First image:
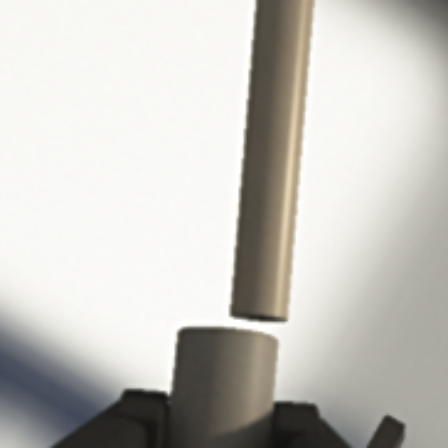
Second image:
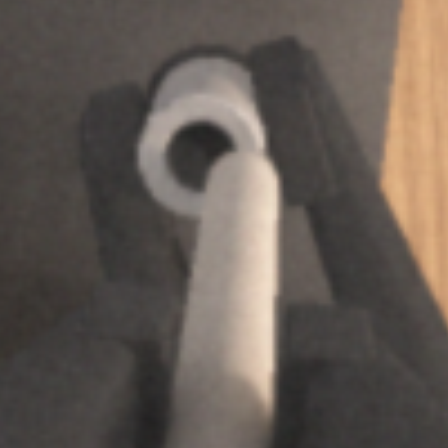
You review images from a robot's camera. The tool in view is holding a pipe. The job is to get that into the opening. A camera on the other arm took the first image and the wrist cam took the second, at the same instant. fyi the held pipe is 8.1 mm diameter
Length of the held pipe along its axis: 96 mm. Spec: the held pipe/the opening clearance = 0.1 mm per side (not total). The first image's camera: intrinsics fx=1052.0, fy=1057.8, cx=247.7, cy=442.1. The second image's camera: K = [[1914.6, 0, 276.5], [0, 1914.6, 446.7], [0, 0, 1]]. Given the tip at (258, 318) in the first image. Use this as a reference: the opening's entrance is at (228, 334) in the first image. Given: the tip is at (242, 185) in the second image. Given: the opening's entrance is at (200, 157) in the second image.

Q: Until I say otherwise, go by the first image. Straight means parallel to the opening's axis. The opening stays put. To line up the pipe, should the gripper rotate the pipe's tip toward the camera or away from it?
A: Rotate the tip 2° toward the camera.
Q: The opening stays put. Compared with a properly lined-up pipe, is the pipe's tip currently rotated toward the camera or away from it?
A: The tip is rotated 2° away from the camera.
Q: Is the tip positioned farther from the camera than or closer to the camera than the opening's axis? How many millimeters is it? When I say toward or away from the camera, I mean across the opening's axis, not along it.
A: Closer, 4.1 mm
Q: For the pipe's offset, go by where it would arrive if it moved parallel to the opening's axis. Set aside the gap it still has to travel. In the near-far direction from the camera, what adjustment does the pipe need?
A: Move it farther from the camera.
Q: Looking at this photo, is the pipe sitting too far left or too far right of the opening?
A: It's sitting too far right.
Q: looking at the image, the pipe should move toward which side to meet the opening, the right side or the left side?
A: the left side
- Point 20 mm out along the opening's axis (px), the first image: (242, 192)
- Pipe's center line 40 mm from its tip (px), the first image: (283, 24)
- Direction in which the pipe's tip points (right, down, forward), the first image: [-0.08, 1.00, -0.02]
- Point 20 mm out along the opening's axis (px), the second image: (192, 195)
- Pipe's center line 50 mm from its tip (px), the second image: (228, 326)
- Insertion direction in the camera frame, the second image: [0.00, -0.34, 0.94]
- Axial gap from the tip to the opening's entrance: 1.9 mm
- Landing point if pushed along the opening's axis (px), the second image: (242, 182)
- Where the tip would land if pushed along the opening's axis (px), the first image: (257, 332)
